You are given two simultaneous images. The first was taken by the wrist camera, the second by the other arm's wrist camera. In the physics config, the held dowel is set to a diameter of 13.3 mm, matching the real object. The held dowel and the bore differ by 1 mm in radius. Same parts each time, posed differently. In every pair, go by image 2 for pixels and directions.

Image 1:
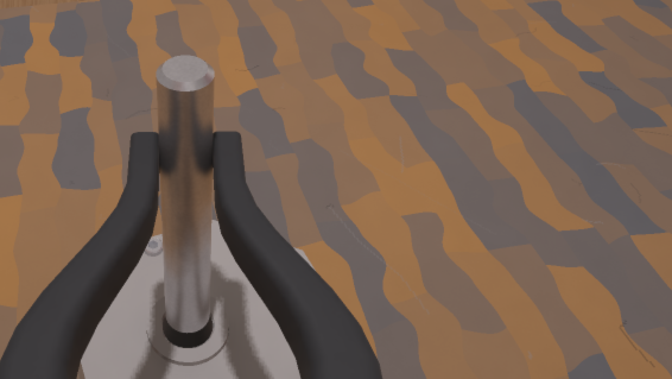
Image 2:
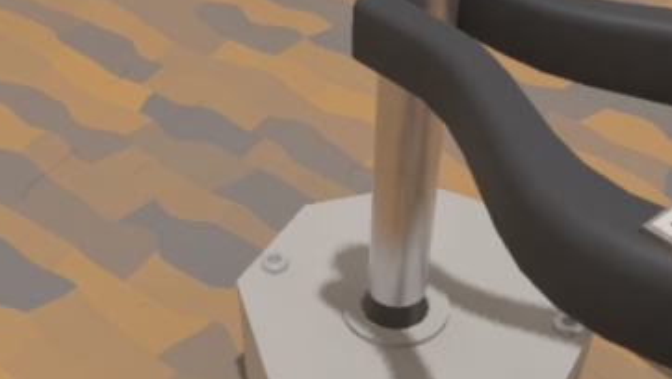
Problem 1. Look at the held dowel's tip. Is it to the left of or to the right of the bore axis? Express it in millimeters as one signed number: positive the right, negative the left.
0.0
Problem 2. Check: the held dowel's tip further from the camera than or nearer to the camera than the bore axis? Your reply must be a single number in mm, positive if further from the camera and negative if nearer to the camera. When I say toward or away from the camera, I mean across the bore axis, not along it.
0.0
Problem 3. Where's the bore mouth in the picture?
(395, 304)
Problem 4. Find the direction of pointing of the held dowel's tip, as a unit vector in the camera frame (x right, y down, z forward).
[0.00, 0.62, 0.78]

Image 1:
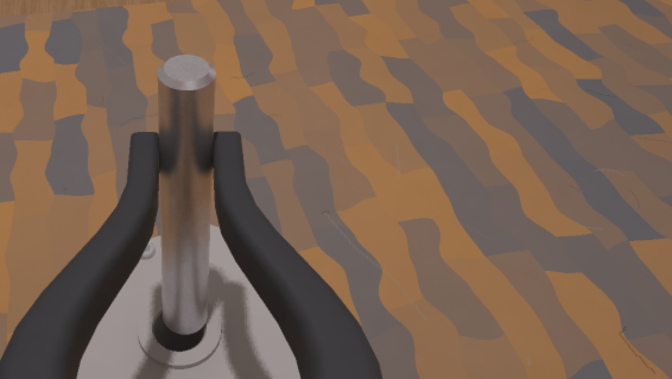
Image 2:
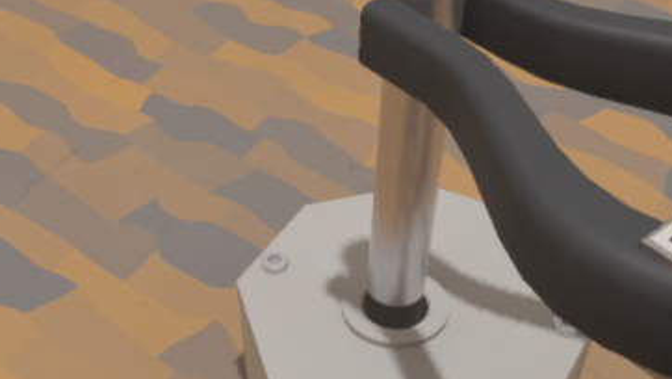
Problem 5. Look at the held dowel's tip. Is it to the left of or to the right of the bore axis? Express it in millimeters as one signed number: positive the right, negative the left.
-0.3
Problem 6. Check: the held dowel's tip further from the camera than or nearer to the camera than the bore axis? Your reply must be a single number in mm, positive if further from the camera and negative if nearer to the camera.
2.6
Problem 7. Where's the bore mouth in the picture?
(395, 304)
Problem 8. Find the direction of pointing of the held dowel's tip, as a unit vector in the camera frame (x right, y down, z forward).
[-0.02, 0.62, 0.79]

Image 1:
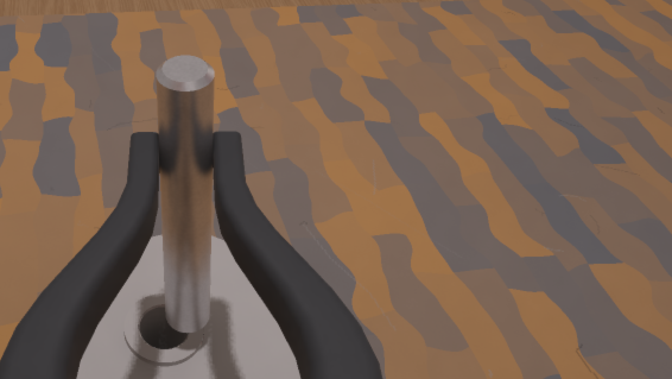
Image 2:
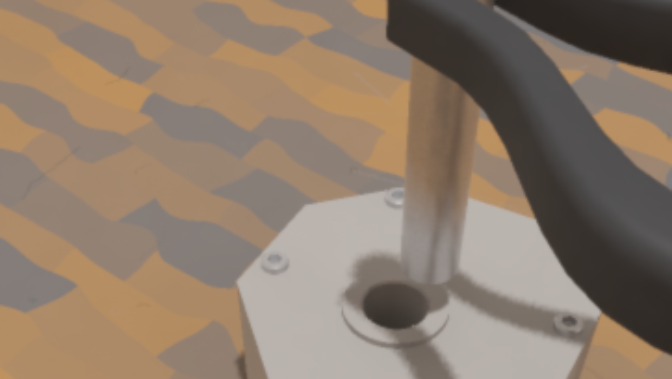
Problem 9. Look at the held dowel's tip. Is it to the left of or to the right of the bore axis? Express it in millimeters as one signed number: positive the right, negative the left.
6.8
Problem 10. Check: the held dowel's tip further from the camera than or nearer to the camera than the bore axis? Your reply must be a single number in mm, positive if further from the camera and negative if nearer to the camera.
2.8
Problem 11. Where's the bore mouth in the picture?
(395, 304)
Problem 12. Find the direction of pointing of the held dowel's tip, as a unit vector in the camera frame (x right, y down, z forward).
[0.03, 0.56, 0.83]

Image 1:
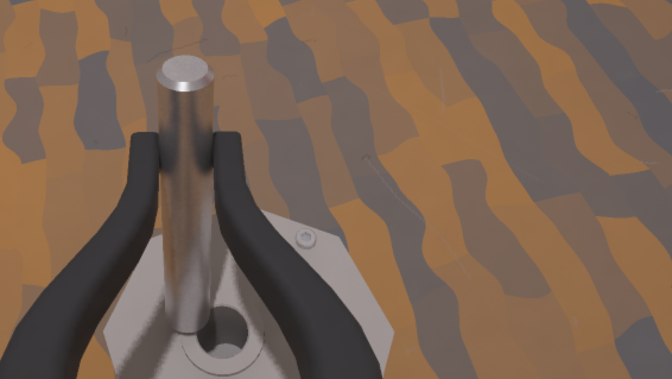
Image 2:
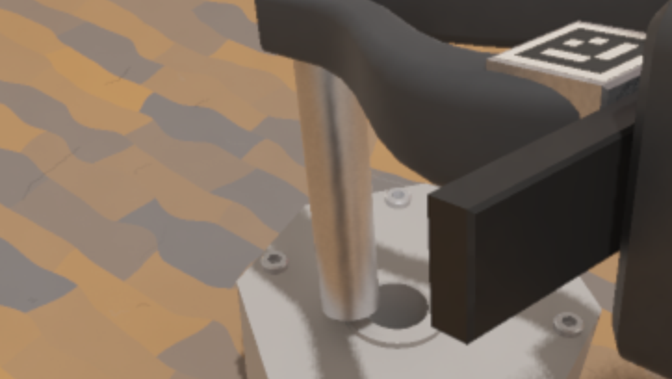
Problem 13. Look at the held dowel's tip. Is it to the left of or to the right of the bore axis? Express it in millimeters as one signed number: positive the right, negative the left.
-10.1
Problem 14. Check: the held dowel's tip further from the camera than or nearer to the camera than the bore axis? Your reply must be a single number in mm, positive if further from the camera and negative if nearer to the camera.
-4.1
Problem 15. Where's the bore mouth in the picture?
(395, 304)
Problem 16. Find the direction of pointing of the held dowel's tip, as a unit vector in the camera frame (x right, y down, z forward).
[0.10, 0.77, 0.63]

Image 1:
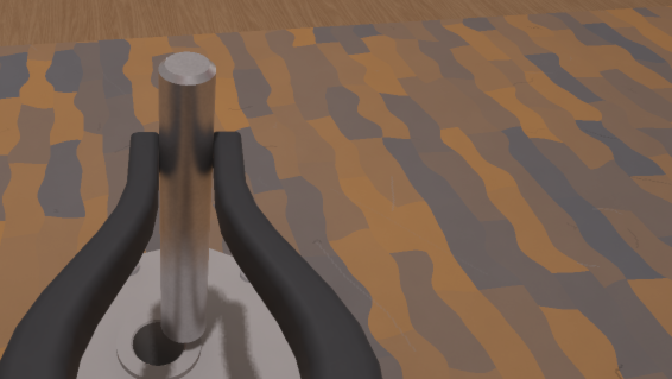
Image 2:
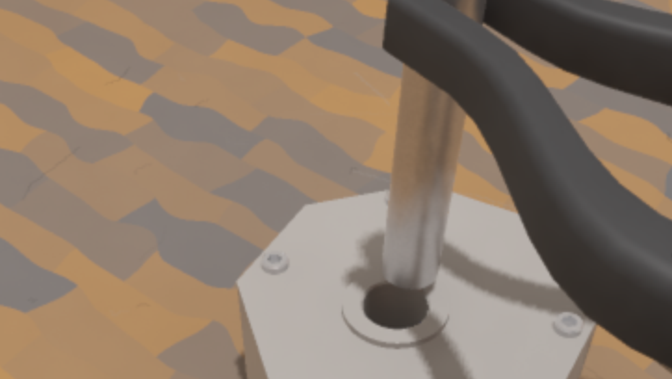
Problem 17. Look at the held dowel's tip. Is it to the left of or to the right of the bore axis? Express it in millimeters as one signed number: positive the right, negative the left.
2.5
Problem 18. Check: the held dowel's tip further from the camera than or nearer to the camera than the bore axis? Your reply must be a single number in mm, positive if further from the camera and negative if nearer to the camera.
7.4
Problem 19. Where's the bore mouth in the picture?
(395, 304)
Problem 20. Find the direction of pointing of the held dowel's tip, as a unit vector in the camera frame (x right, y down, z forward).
[-0.03, 0.60, 0.80]
